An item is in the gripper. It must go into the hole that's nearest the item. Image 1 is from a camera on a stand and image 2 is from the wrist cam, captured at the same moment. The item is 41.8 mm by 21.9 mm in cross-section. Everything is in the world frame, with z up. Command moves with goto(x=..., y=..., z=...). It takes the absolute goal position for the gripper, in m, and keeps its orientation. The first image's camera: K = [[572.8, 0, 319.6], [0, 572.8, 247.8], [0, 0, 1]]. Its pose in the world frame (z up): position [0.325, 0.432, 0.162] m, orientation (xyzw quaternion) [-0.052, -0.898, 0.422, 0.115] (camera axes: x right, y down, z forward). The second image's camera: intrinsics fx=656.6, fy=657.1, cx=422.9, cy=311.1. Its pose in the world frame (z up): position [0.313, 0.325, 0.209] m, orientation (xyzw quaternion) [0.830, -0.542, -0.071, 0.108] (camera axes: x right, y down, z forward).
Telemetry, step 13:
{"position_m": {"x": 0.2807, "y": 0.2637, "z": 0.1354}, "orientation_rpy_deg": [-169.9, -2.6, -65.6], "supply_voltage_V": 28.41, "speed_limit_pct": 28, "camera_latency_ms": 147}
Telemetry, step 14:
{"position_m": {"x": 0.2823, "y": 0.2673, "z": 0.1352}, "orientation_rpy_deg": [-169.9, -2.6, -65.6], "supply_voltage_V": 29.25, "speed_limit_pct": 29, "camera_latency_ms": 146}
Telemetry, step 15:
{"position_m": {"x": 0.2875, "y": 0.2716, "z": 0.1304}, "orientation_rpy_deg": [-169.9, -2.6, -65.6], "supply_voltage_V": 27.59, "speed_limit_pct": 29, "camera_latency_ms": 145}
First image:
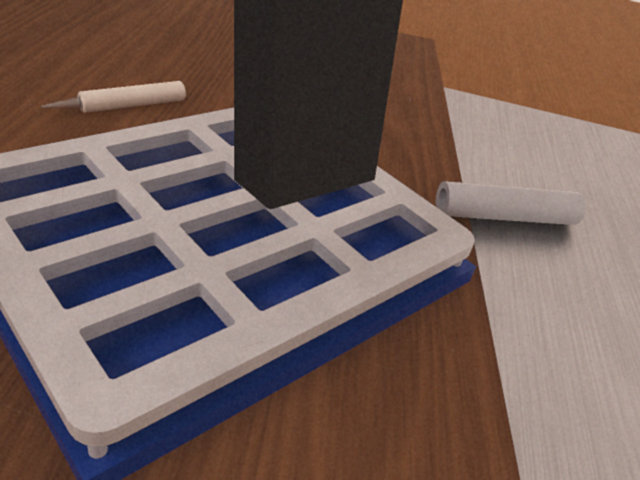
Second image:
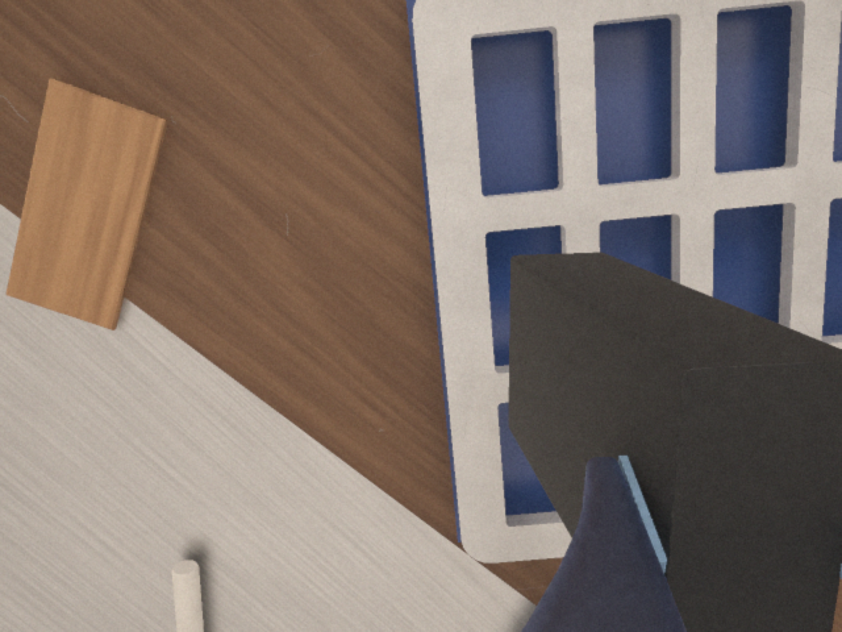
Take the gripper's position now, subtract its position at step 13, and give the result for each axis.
{"x": 0.0068, "y": 0.0079, "z": -0.0050}
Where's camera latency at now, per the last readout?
145 ms
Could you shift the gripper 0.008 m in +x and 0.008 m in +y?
goto(x=0.2955, y=0.2796, z=0.1304)
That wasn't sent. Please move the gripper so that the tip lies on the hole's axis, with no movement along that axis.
goto(x=0.2875, y=0.2716, z=0.1304)
